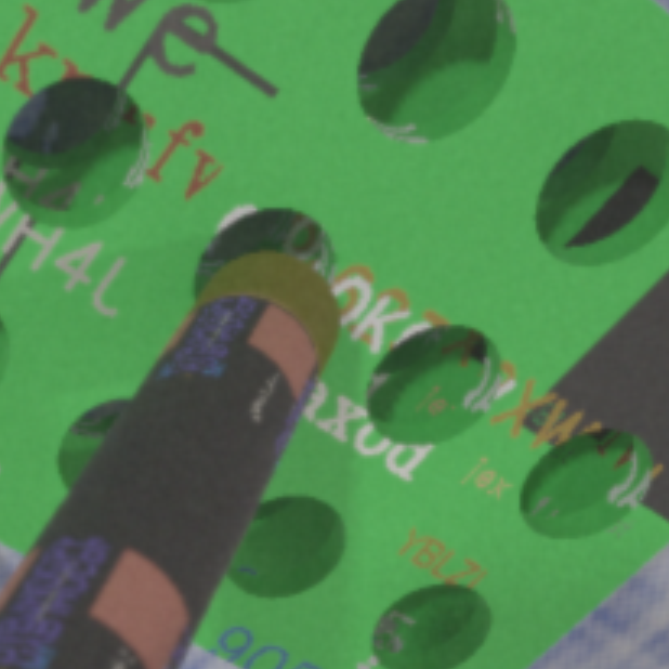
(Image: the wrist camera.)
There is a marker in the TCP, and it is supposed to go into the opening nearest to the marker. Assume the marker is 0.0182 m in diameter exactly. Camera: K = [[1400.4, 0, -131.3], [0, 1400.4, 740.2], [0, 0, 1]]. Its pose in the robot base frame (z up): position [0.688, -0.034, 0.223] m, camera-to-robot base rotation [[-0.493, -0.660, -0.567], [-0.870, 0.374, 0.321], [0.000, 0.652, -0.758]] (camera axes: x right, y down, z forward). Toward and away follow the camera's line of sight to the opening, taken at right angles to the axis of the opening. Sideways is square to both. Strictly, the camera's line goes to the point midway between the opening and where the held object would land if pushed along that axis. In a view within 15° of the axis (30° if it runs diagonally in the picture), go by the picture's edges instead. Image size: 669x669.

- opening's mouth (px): [264, 277]
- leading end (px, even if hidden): [269, 318]
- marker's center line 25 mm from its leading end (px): [218, 406]
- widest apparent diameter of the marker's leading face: 127 px
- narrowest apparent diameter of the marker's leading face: 120 px
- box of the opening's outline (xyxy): [193, 207, 335, 343]
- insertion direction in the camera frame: [0.00, -0.65, 0.76]
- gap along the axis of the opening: 9.8 mm
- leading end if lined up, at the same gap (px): [280, 308]
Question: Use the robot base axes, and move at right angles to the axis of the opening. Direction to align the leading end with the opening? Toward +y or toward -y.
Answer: -y
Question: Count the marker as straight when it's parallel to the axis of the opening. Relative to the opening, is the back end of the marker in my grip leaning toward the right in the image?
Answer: No
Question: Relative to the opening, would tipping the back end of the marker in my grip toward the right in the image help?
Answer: Yes
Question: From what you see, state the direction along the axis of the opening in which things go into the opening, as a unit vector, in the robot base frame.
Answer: [0.00, 0.00, -1.00]
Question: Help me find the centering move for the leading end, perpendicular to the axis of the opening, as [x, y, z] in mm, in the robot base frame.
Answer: [0.6, -1.7, 0.0]
